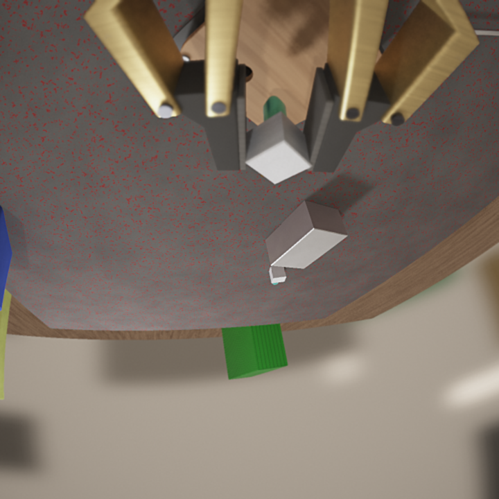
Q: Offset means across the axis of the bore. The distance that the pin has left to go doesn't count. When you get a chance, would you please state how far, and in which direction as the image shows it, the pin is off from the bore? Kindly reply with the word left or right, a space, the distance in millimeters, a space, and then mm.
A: right 15 mm
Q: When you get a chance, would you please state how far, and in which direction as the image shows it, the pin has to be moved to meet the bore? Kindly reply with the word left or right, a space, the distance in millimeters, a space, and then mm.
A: left 15 mm
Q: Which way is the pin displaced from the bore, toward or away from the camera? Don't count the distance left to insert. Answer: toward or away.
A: away
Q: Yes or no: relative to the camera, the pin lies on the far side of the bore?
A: Yes
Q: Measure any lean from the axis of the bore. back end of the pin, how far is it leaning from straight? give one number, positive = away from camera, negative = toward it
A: -2.7°
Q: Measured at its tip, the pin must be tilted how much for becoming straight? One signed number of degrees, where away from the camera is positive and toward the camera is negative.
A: -2.7°
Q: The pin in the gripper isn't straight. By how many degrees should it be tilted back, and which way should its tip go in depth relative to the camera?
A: 2.7°, tip toward the camera
